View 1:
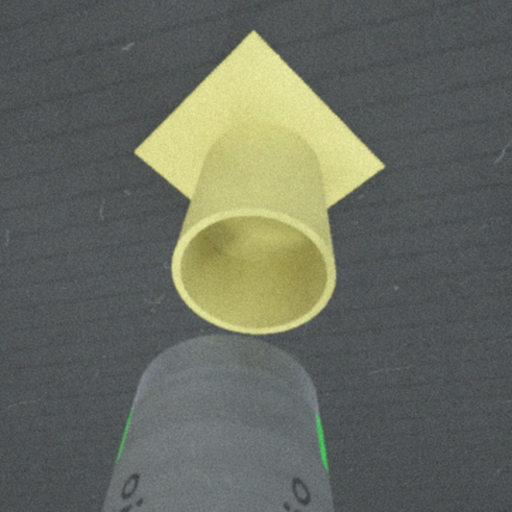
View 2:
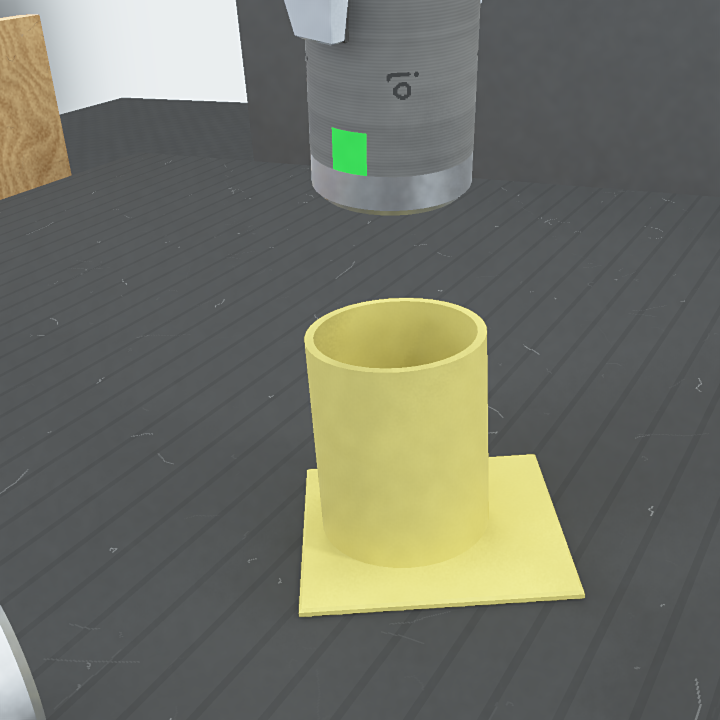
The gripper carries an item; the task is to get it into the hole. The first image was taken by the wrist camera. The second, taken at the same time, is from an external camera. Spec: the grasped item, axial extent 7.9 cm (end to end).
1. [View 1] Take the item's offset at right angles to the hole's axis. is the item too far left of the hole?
yes

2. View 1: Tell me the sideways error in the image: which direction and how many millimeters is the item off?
Left, 3.2 mm

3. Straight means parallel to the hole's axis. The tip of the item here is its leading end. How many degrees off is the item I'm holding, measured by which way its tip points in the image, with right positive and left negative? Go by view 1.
-2.6°

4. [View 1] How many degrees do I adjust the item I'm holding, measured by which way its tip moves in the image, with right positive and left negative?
2.6°

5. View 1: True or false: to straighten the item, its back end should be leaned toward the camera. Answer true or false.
false

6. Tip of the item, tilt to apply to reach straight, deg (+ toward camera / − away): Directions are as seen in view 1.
7.1°

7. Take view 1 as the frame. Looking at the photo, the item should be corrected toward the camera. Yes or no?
Yes

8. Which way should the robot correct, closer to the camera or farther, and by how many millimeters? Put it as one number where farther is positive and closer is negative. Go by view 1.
-1.8 mm

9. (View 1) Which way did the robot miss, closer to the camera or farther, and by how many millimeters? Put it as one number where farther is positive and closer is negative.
+1.8 mm
